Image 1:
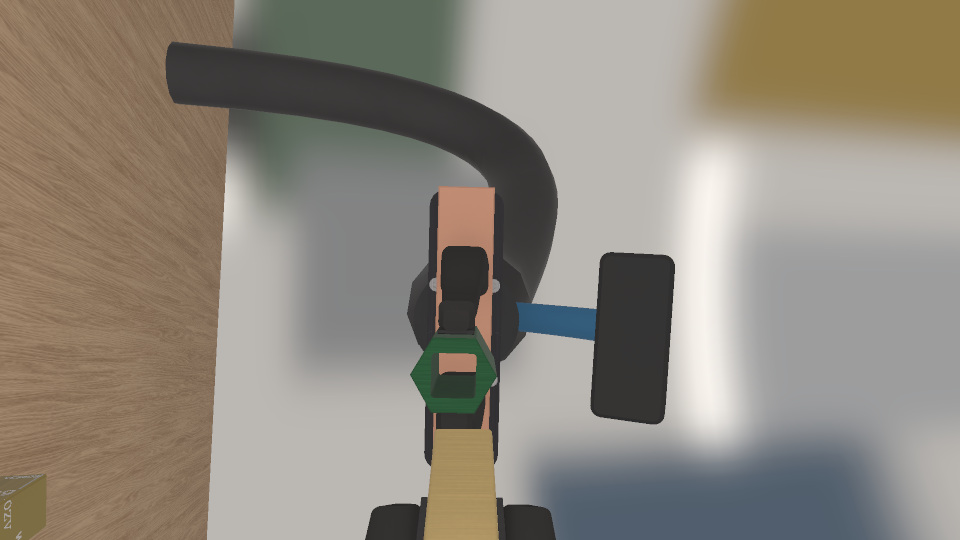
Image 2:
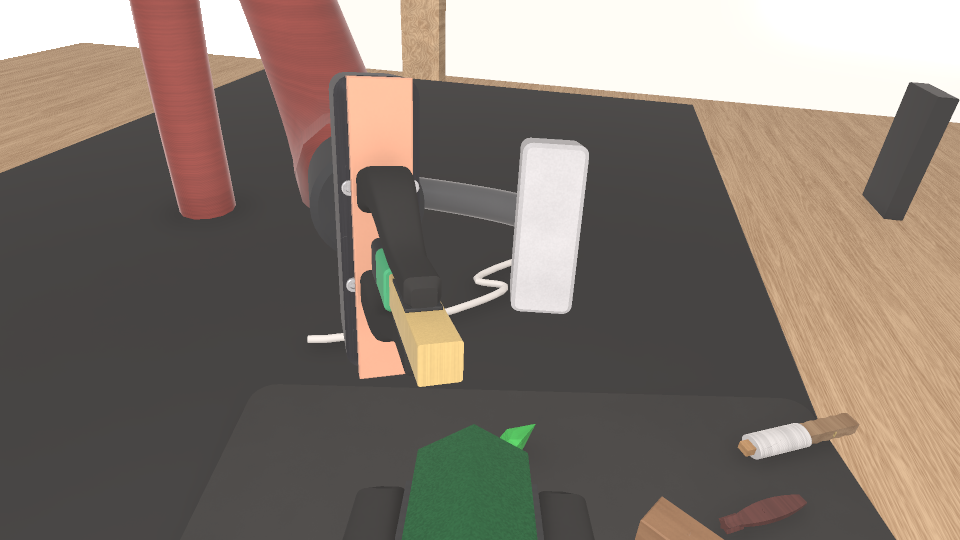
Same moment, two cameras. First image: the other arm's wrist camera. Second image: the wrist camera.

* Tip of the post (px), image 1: [462, 453]
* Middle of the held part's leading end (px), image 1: [453, 375]
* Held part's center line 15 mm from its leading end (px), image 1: [456, 364]
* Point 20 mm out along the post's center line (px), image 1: [464, 393]
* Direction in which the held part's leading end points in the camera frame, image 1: [0.01, 0.02, -1.00]
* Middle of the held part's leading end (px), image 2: [472, 476]
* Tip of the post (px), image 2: [440, 364]
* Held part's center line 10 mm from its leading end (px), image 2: [470, 524]
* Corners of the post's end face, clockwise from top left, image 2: [417, 345], [464, 340], [462, 381], [417, 387]
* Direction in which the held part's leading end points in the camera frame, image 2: [0.00, -0.33, 0.94]
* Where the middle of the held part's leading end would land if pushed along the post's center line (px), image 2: [431, 375]
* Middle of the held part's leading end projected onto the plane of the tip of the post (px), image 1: [448, 463]
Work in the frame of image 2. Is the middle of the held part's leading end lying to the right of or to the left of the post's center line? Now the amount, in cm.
0.26 cm left
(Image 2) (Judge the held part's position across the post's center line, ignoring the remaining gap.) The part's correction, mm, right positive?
2.6 mm
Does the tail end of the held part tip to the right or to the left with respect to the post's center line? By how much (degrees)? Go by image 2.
15° left
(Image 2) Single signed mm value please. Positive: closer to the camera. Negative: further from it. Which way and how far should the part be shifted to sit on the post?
1.6
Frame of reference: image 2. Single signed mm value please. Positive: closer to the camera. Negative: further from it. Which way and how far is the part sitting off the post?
-1.6
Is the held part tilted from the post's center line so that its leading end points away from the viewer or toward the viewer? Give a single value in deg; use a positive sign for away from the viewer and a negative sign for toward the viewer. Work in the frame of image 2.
7
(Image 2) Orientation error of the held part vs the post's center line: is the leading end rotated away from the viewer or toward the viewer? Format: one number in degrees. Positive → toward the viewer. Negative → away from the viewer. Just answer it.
-7
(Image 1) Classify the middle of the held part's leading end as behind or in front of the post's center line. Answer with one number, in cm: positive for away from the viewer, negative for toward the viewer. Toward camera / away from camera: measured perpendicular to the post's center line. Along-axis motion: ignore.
0.20
